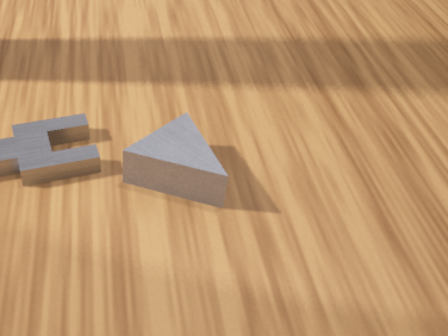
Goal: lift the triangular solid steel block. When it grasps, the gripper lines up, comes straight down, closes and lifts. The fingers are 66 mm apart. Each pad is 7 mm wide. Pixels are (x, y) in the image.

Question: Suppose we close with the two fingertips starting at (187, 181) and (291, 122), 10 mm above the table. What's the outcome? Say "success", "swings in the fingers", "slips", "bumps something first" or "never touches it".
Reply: bumps something first
